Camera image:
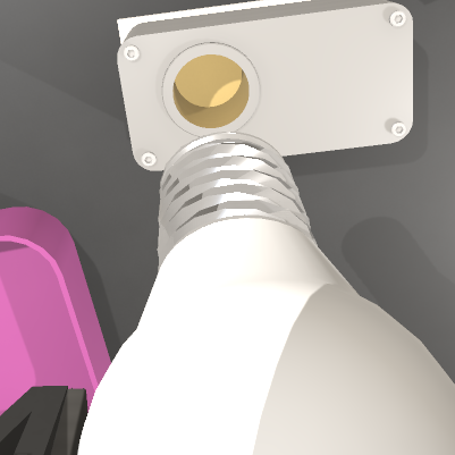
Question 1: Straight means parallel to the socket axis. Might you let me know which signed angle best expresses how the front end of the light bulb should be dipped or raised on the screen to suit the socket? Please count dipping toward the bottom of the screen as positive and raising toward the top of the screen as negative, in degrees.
+10°
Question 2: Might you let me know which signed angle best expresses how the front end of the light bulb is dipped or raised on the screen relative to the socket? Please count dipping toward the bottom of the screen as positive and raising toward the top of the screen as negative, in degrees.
-10°
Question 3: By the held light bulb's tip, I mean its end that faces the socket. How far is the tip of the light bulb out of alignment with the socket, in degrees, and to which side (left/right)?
2 degrees, left
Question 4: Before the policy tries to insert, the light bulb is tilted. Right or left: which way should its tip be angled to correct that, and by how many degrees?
Right, 2 degrees
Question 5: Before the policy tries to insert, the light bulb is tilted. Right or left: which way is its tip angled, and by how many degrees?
Left, 2 degrees
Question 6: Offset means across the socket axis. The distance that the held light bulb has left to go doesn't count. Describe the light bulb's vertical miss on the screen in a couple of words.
Too far up
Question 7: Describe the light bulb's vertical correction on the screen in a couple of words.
Move it down
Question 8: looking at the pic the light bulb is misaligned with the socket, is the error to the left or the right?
to the left
